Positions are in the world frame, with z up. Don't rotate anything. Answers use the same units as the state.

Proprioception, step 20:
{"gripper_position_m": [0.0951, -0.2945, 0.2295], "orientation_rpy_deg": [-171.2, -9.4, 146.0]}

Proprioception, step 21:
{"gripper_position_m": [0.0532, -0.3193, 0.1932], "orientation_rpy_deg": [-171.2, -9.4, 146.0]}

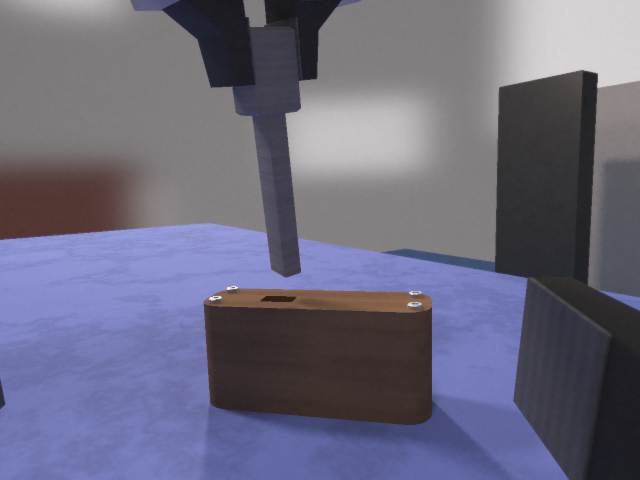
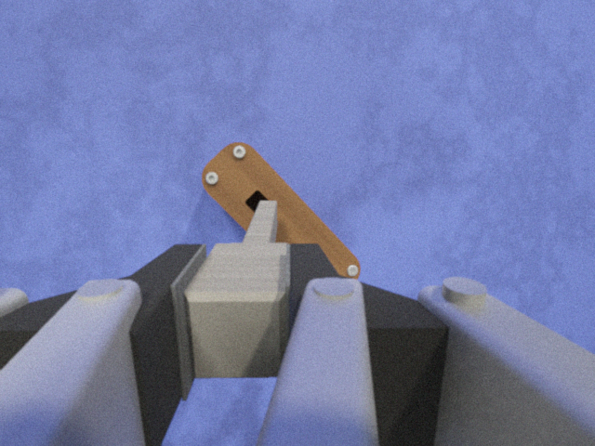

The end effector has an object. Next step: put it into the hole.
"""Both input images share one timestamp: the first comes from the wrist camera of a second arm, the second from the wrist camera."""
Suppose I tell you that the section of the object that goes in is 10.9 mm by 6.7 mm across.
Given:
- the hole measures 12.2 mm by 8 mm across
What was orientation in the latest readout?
[-171.2, -9.4, 146.0]
